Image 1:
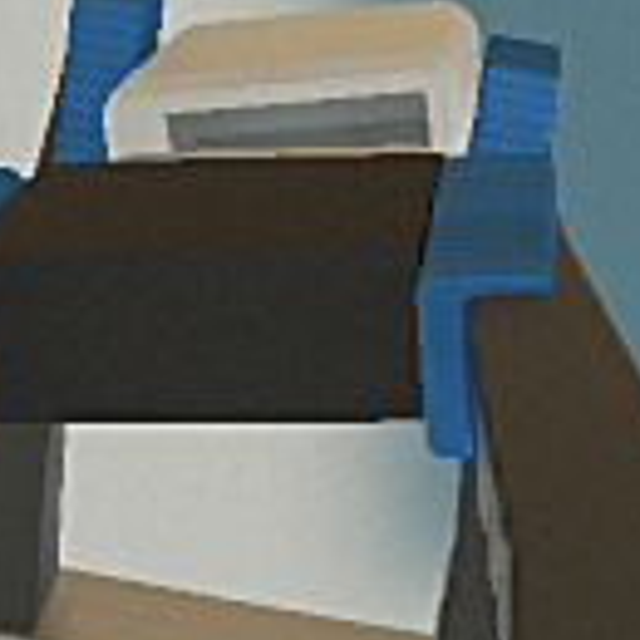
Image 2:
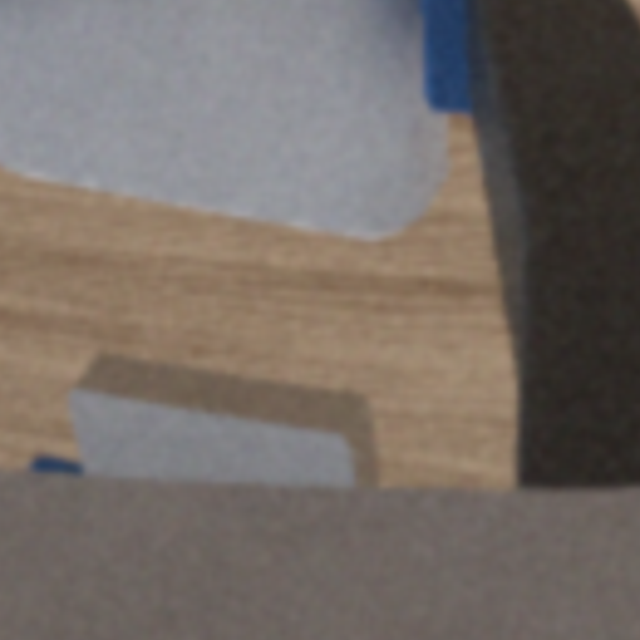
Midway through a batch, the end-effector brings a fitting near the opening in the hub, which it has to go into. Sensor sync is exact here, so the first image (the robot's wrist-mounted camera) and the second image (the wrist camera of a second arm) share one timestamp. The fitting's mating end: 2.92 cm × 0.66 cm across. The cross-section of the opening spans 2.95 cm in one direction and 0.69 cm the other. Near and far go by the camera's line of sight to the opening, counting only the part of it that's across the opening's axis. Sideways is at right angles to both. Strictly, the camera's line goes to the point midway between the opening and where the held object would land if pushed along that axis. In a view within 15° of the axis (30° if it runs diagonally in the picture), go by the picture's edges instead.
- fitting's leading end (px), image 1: (276,180)
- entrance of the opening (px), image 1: (297,132)
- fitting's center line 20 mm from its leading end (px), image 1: (238,246)
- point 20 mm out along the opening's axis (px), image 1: (268,180)
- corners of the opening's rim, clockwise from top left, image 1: (164,113), (426,90), (432,150), (173,173)
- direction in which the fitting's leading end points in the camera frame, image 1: [-0.01, -0.27, 0.96]
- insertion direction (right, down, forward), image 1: [-0.01, -0.26, 0.97]
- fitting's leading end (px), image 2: (215,392)
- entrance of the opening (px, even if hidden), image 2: (192,170)
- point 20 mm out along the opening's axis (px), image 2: (218,349)
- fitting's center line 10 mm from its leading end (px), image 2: (227,469)
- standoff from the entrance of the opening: 27.3 mm
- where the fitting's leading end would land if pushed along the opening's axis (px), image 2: (179,155)
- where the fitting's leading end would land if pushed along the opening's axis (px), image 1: (315,113)

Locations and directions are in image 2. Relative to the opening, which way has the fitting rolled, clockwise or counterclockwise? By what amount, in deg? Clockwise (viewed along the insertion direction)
3° clockwise

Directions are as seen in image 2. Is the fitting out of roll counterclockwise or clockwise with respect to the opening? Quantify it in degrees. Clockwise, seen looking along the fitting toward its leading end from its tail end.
3° clockwise

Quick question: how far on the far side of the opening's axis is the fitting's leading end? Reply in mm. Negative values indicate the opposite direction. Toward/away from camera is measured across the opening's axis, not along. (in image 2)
2.7

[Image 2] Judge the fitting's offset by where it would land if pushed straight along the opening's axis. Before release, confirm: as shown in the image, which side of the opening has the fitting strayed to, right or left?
Left

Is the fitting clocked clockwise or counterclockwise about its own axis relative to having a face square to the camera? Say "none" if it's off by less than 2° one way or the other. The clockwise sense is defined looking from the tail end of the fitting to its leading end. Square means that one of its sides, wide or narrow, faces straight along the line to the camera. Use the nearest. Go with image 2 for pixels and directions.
counterclockwise

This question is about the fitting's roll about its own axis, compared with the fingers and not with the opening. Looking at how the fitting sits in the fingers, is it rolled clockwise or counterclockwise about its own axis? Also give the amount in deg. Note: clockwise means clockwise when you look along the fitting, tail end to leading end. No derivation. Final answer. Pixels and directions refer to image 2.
0°
